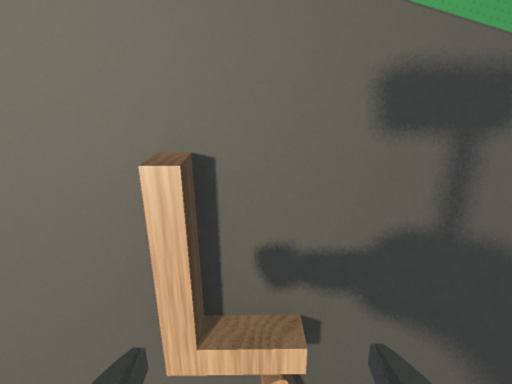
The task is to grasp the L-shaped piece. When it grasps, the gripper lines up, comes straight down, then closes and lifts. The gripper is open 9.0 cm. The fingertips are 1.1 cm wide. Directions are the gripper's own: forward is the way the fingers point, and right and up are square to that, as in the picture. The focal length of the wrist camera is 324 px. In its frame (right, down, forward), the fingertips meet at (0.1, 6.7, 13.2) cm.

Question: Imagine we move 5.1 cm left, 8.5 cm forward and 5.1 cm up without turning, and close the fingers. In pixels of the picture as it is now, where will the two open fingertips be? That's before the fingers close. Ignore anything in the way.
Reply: (95, 178) and (245, 175)

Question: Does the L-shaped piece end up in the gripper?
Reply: Yes

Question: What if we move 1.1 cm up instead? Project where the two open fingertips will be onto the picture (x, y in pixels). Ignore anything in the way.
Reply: (143, 335) and (371, 331)

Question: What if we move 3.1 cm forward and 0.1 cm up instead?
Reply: (166, 304) and (347, 301)

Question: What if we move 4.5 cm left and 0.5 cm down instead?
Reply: (39, 368) and (258, 365)

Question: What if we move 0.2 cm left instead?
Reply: (142, 357) and (364, 353)

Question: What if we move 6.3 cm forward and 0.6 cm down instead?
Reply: (181, 278) and (332, 276)
